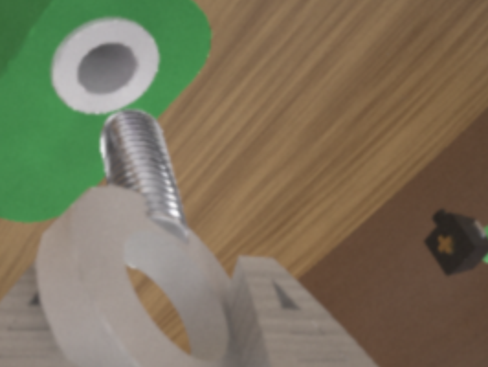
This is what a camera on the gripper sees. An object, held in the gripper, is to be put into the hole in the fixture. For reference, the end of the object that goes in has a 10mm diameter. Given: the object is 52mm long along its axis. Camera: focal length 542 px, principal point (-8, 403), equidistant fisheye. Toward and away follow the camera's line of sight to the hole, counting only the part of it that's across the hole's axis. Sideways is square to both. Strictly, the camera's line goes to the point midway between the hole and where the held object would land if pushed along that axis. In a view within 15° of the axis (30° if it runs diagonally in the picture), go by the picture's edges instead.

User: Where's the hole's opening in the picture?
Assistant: (108, 70)
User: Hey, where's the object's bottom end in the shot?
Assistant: (130, 133)
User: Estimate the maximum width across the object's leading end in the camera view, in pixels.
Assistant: 60
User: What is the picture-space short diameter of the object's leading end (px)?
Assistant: 49
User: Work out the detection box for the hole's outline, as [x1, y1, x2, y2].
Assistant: [78, 43, 137, 95]
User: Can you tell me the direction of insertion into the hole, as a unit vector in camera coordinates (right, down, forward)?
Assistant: [-0.25, -0.88, 0.40]
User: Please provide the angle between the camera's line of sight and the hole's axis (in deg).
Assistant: 39
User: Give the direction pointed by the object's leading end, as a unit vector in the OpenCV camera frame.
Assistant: [0.08, -0.87, 0.49]
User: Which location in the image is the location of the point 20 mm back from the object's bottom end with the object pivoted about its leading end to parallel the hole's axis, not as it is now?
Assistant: (187, 222)
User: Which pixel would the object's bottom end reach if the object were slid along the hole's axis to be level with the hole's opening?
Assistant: (98, 87)
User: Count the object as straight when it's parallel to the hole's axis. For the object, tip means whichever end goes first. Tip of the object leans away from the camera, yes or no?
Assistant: Yes
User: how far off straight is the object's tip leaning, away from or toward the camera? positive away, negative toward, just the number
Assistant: +16°
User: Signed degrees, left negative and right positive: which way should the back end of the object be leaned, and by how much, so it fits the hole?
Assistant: +11°
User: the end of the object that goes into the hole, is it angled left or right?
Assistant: right
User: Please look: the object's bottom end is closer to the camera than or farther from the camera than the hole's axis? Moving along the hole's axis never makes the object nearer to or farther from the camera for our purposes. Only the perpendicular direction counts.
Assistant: farther
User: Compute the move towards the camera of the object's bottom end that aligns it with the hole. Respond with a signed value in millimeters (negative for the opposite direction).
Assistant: 1.9
